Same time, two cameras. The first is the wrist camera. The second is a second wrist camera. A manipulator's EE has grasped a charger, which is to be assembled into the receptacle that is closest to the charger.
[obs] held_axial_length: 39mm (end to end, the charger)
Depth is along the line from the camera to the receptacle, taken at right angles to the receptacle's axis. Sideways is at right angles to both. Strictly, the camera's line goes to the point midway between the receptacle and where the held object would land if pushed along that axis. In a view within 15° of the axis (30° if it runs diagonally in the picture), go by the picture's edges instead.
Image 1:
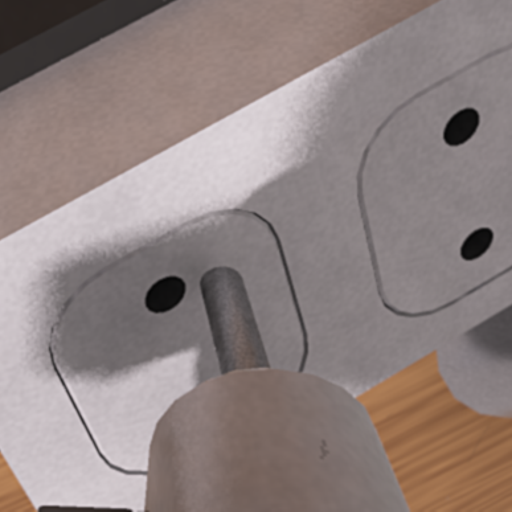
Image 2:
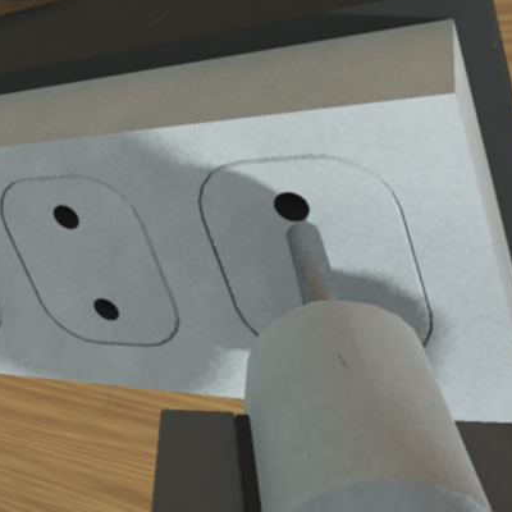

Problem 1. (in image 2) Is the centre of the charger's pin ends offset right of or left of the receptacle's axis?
Left

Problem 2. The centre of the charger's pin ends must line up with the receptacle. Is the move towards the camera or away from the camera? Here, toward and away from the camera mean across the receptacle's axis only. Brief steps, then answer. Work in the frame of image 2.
Image 2: tip at (295, 286), receptacle at (310, 263)
Image 1: tip at (212, 349), receptacle at (187, 350)
Let g be the gap along the axis, d the offset away from image 2's camera, and s the offset to the right in image 2
s ≈ -1.1 mm
In image 2 it looks 3.5 mm out along the axis: 0.68 g + 0.73 d + 0.01 s = 3.5
In image 1 it looks 1.3 mm out along the axis: 0.8 g - 0.49 d - 0.34 s = 1.3
Solving: g = 2.6 mm, d = 2.4 mm
Answer: Towards

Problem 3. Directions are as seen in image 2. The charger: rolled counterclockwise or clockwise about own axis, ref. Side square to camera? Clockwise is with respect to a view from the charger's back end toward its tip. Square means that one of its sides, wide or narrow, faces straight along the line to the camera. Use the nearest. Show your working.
Across its tip, its midline runs from (280, 285) to (311, 286)
Square to the camera, that would run from (280, 288) to (311, 283)
So it's rolled about 15° clockwise
Answer: Clockwise

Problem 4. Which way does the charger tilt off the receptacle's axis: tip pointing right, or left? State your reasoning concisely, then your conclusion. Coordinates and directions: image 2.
Tip at (295, 286)
20 mm back along its center line: (329, 424)
If it were straight, that would be at (263, 411)
The difference has a component of 67.9 px right
At about 9.7 px/mm, that's 67.9 / 9.7 = 7.0 mm
Its back end leans asin(7.0 / 20) = 20° that way, so its tip points left
Answer: Left

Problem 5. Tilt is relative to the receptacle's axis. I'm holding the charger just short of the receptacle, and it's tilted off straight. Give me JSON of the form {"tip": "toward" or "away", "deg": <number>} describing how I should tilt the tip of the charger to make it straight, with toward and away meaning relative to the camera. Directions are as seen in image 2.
{"tip": "toward", "deg": 2}

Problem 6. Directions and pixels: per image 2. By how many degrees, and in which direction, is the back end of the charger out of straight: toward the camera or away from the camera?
2°, toward the camera

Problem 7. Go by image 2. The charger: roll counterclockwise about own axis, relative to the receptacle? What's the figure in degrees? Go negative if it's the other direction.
-21

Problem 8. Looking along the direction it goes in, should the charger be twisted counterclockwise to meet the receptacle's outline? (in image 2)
Yes.

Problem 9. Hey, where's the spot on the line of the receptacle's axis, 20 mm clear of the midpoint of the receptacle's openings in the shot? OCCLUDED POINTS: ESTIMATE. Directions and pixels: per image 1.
(299, 511)

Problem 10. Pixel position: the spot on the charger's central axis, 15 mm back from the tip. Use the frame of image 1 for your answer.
(242, 475)

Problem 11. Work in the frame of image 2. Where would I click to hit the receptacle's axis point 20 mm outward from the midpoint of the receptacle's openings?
(281, 383)

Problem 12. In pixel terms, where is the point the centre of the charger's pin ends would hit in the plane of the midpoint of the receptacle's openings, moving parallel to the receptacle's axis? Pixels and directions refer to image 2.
(299, 273)

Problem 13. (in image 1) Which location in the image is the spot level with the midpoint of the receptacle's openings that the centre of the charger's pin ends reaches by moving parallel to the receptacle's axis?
(199, 332)

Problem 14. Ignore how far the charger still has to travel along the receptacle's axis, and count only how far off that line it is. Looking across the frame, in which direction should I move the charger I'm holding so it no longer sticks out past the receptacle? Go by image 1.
To the left.

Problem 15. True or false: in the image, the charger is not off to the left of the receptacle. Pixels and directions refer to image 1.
True
